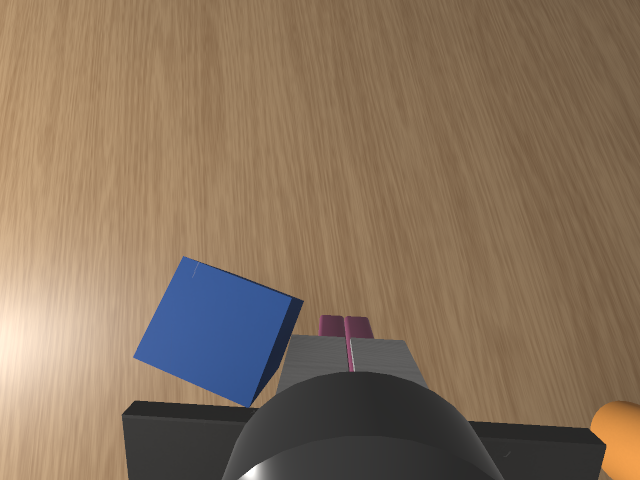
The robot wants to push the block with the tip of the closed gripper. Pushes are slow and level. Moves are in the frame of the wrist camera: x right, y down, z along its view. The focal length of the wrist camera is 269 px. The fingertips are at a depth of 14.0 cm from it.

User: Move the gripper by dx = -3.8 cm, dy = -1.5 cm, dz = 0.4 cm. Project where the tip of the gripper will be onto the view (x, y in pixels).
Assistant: [271, 305]

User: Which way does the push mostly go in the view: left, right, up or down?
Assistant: left

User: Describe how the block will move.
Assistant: It slides, and turns counterclockwise by about 20° (seen from above).
